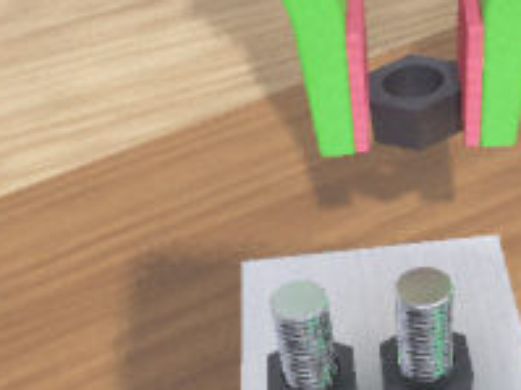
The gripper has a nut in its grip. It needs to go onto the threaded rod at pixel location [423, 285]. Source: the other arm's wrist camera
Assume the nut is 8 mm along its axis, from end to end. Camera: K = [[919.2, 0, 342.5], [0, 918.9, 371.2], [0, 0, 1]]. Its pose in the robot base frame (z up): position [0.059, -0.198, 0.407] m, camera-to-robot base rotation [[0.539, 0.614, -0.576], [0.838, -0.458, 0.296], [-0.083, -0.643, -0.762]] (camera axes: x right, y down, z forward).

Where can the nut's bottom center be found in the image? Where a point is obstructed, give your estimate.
(416, 123)
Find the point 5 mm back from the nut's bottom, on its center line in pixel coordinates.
(414, 98)
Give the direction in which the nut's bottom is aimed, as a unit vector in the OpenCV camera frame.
[0.13, 0.66, 0.74]
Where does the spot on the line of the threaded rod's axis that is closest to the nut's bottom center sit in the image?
(423, 245)
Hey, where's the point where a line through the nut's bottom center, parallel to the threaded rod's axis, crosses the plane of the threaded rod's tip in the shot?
(417, 162)
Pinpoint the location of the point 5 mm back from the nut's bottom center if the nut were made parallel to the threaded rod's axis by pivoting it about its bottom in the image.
(416, 99)
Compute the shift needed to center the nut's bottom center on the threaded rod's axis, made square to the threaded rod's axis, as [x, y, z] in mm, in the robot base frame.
[27.3, -18.4, 0.0]
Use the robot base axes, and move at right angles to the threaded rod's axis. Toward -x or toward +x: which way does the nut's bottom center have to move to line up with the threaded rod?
+x
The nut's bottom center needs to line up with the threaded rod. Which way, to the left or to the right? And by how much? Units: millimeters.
0.6 mm right
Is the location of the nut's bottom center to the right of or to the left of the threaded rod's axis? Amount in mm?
0.6 mm left
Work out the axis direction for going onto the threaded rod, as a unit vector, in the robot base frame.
[0.00, 0.00, -1.00]
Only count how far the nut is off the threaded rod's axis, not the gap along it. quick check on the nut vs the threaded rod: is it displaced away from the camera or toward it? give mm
away from the camera, 32.9 mm
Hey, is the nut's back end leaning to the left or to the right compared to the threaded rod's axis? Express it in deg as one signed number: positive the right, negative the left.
-3
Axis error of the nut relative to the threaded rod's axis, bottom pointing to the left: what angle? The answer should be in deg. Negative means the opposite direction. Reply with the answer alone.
-3
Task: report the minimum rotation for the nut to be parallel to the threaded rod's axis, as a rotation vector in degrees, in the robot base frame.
[-2, 3, 0]
